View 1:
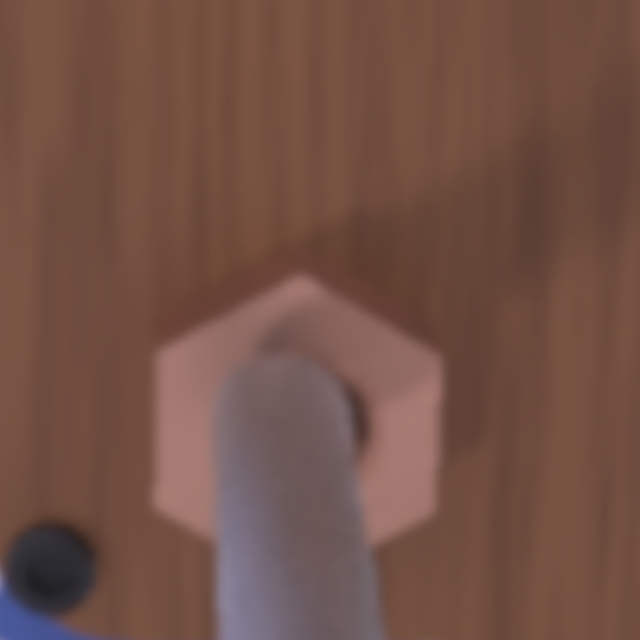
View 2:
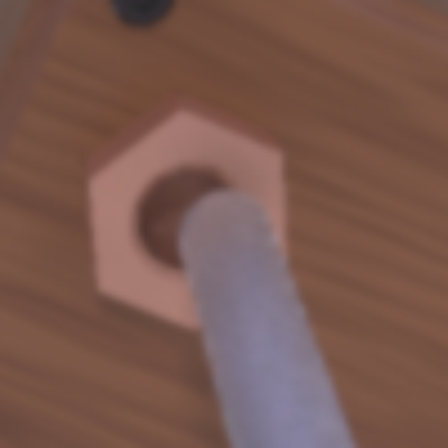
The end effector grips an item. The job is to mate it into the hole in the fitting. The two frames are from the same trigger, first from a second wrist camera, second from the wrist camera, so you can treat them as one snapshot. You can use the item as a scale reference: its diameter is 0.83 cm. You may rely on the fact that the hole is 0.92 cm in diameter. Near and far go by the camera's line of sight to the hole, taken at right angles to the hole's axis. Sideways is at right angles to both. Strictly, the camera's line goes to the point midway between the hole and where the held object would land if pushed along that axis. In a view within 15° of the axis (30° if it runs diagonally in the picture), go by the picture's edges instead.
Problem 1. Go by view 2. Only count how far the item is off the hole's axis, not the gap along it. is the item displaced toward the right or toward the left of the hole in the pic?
toward the right
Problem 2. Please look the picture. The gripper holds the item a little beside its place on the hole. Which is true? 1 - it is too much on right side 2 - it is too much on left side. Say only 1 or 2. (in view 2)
1
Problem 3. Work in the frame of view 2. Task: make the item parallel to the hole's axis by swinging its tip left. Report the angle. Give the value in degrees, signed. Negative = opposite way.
1
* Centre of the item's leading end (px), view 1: [279, 419]
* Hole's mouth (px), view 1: [297, 433]
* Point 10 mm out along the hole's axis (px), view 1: [300, 486]
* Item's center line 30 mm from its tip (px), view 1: [298, 603]
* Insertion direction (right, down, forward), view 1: [-0.01, -0.39, 0.92]
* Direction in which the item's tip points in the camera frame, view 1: [-0.03, -0.40, 0.92]
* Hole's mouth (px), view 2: [188, 223]
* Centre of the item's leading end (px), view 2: [225, 236]
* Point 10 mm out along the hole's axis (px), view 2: [200, 255]
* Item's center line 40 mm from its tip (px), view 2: [275, 396]
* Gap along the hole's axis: 5 mm
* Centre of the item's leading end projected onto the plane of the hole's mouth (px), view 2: [219, 220]
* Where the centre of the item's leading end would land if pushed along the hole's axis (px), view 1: [278, 394]
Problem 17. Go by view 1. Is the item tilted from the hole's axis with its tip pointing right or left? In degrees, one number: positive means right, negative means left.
-1
